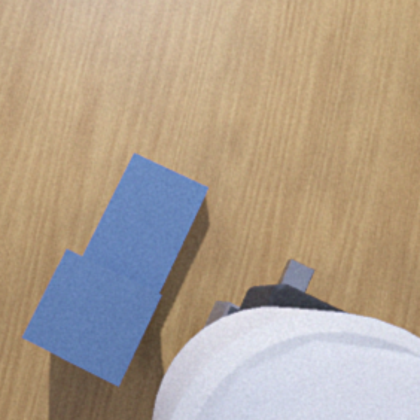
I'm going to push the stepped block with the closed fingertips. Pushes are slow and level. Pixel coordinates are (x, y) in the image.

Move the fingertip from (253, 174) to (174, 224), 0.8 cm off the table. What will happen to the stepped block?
It slides, and turns counterclockwise by about 20° (seen from above).
